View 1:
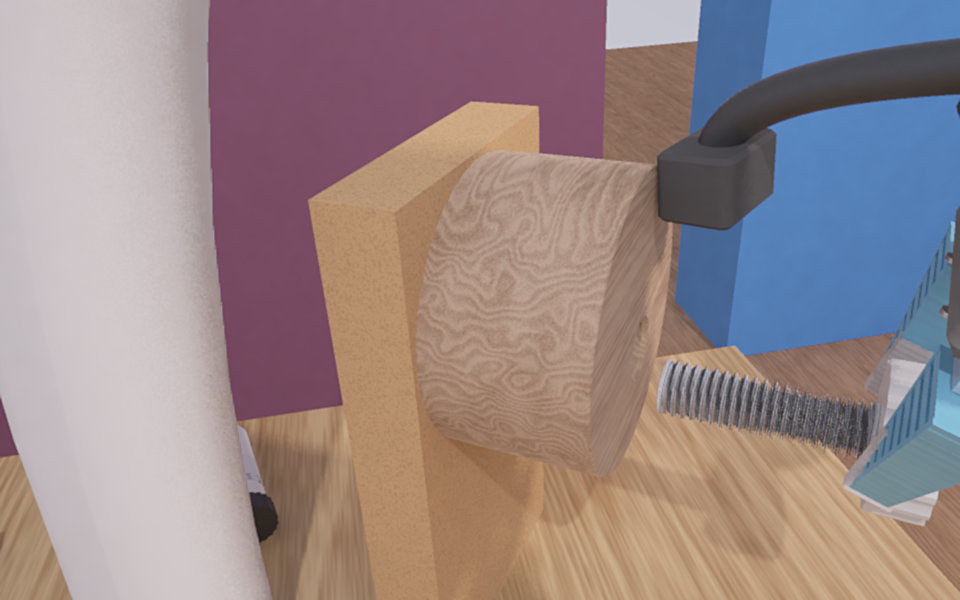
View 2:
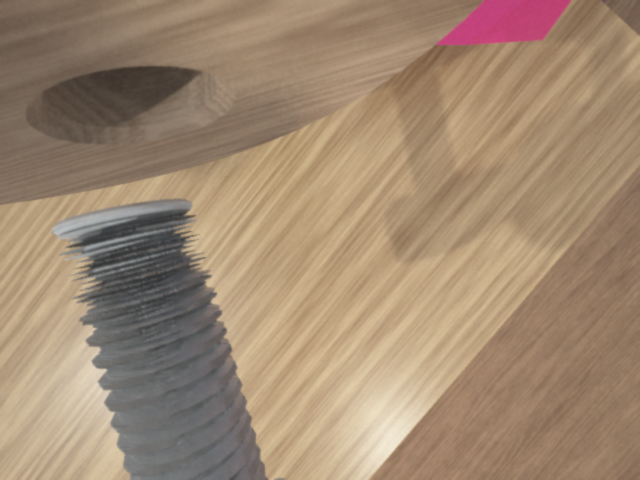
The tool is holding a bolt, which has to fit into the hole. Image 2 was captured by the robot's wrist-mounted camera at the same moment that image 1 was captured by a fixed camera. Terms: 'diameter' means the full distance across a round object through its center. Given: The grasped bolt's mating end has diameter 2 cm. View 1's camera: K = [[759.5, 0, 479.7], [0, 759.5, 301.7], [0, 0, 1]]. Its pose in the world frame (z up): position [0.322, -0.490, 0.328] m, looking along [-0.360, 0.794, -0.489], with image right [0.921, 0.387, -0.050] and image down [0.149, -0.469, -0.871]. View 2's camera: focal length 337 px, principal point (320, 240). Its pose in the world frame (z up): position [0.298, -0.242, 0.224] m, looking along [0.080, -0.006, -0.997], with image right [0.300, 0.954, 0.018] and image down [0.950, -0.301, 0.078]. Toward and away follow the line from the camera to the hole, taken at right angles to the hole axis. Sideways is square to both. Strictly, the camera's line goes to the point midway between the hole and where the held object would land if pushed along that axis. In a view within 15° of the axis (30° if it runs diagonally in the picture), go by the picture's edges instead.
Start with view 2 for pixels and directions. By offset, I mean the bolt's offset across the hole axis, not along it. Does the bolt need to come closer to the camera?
Yes.
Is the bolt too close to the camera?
No.
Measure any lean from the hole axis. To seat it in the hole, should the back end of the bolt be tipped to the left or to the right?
right
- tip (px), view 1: (662, 385)
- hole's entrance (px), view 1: (639, 348)
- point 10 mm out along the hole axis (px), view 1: (667, 354)
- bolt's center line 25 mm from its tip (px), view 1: (737, 402)
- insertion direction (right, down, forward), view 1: [-0.91, -0.16, 0.39]
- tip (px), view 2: (127, 212)
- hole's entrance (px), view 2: (143, 113)
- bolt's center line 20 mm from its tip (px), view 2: (162, 334)
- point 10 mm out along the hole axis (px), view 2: (166, 186)
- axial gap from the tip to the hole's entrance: 11 mm
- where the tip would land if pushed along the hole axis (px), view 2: (104, 143)
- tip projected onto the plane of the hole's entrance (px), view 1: (631, 379)
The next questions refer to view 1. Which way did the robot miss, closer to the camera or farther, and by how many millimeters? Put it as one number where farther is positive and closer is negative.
-4 mm
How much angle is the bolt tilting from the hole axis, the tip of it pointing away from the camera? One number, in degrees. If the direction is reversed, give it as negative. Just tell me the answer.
2
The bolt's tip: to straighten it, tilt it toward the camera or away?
Toward, by 2°.
